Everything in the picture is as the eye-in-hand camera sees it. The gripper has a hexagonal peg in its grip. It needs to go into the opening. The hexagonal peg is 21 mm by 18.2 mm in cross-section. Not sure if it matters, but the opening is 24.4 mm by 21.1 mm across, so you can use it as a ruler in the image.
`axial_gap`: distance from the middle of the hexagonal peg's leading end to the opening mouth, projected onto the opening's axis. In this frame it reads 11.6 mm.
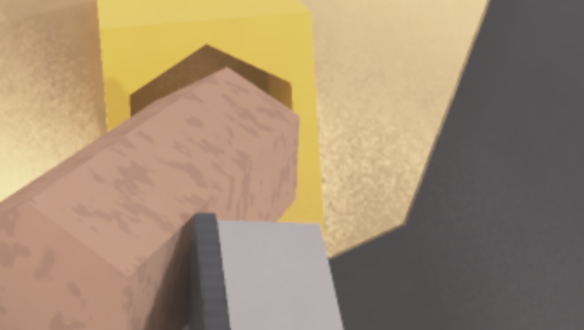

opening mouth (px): [212, 134]
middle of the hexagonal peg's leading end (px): [224, 149]
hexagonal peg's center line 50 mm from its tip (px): [82, 270]
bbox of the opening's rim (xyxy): [129, 48, 296, 218]
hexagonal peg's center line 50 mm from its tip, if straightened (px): [278, 273]
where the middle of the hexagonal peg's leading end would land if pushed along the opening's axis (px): [215, 129]
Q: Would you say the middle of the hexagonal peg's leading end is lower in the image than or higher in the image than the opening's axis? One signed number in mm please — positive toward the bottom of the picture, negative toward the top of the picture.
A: -1
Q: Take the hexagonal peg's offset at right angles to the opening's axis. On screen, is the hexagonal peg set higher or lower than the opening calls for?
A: higher
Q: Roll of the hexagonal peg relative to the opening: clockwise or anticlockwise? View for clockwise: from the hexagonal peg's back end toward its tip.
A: clockwise
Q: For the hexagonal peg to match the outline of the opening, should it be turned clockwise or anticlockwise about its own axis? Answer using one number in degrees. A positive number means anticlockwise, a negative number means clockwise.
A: 6
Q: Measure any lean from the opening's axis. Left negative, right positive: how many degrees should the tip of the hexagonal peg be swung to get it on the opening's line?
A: -21°
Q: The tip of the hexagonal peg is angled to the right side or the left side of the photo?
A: It is angled to the right side.
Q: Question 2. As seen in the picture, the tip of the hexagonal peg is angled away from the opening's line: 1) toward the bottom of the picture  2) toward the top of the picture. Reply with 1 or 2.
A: 2
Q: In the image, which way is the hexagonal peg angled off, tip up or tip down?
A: Tip up
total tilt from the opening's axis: 21 degrees
